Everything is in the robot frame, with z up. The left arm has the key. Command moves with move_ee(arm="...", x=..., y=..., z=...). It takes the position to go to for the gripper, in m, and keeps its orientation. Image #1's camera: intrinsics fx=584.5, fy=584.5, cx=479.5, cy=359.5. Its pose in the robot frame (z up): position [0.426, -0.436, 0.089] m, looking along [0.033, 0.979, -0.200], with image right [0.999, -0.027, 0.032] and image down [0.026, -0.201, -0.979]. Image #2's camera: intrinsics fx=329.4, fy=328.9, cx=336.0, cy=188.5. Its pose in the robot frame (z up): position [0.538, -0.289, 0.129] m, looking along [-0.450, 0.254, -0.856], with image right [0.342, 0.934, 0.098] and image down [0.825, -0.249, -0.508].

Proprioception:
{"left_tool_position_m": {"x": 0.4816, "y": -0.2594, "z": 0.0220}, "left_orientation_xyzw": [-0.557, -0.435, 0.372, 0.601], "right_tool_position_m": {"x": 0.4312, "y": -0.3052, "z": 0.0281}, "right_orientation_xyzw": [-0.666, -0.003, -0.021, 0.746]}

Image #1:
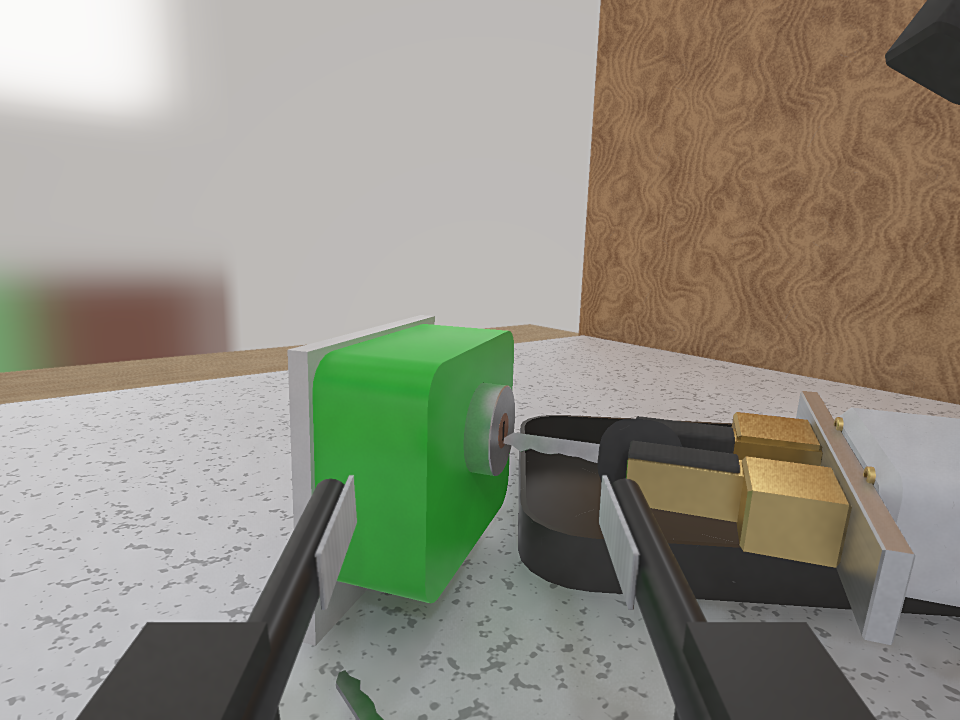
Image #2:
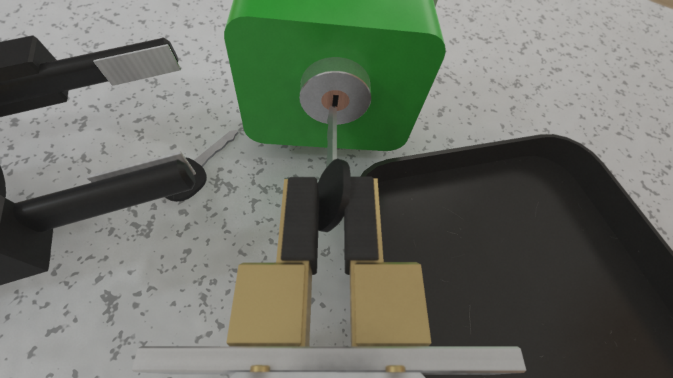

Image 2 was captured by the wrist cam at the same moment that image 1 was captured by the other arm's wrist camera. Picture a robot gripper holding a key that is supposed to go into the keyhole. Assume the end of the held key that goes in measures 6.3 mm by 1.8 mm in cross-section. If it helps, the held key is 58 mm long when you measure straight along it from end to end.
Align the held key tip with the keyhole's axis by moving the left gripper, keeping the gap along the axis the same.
move_ee(arm="left", x=0.4821, y=-0.2582, z=0.0251)
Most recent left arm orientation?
[-0.557, -0.435, 0.372, 0.601]
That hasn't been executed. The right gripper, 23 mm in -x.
move_ee(arm="right", x=0.4082, y=-0.3052, z=0.0281)
